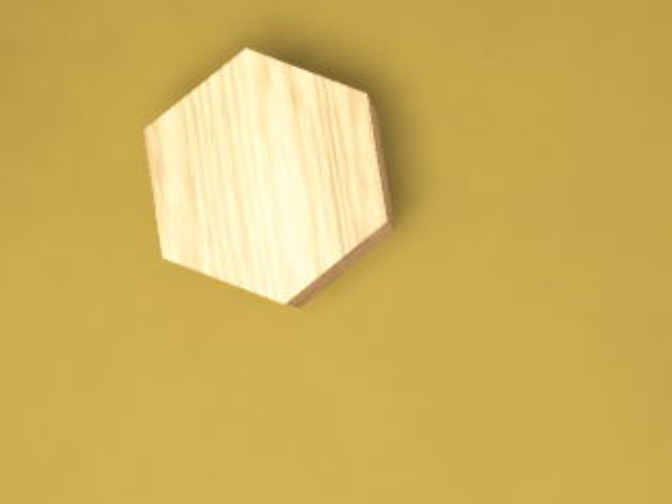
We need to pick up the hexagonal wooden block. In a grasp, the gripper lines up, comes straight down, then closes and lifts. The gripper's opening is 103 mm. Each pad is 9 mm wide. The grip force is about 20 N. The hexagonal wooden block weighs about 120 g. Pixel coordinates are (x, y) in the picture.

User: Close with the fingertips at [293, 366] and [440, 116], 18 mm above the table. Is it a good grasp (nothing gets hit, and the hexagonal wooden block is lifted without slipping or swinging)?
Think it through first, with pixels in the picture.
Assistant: Way in: clear.
The fingers overlap it by 20 mm from their tips.
They meet a corner or a slope.
That's too steep for friction to hold.
Answer: No.
